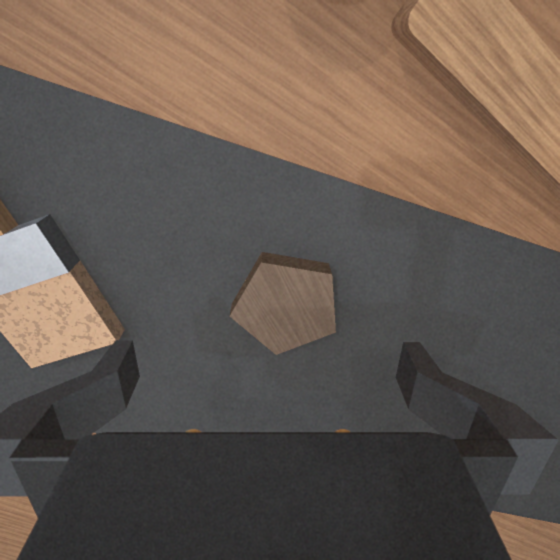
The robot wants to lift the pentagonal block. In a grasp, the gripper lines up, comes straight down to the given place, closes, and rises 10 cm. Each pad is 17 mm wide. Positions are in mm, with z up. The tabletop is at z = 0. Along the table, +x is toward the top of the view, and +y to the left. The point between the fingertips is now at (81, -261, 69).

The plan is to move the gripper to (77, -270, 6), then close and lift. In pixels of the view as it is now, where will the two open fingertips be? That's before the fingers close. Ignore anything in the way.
(192, 282) and (378, 283)

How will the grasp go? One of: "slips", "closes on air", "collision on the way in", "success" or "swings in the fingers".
success

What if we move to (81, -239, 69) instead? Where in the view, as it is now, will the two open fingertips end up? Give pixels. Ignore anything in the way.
(72, 359) and (337, 361)

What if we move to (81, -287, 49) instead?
(216, 324) and (447, 326)
